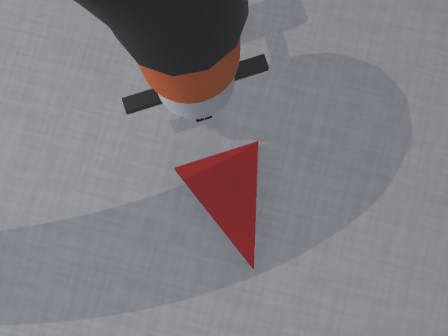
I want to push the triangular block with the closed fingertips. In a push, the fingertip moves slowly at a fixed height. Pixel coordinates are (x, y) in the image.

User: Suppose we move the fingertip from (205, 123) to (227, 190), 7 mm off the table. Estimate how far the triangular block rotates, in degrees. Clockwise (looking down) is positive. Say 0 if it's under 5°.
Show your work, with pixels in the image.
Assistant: In the image, it goes mostly down.
The center of mass is at (228, 193).
The push's line passes through the center of mass.
Pushing down, through the center of mass, slides it with almost no turn.
Answer: 0
